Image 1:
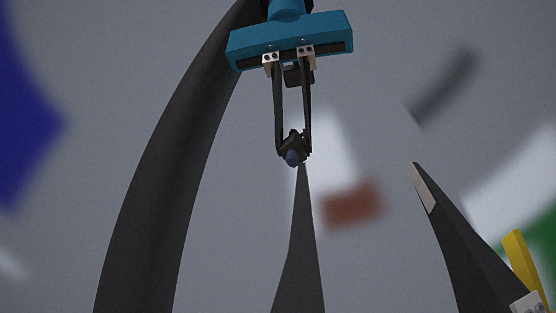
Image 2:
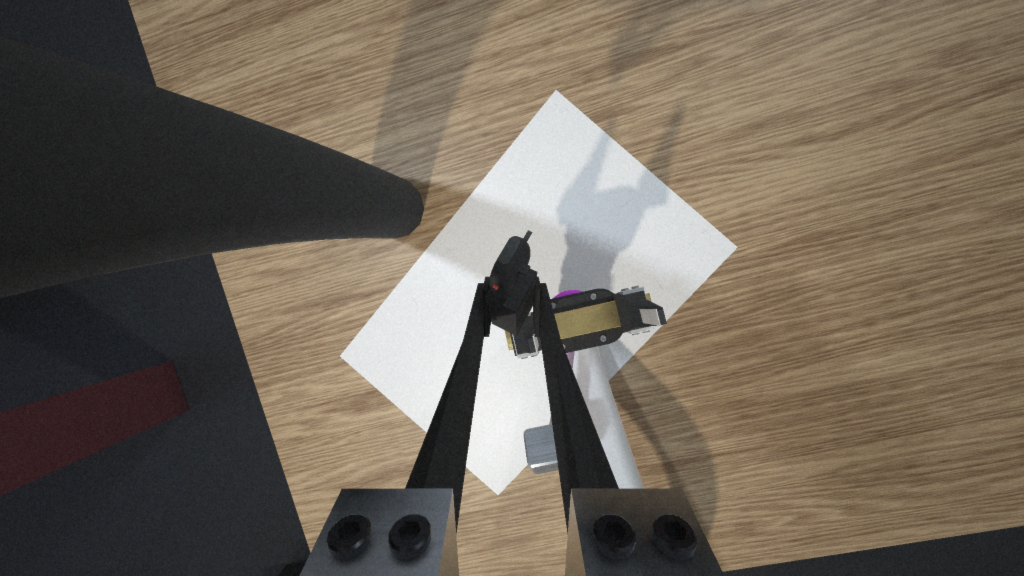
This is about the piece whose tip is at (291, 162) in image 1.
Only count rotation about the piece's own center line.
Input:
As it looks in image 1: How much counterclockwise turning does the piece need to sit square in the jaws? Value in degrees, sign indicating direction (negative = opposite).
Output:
-28
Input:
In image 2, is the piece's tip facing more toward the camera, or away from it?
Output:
Away
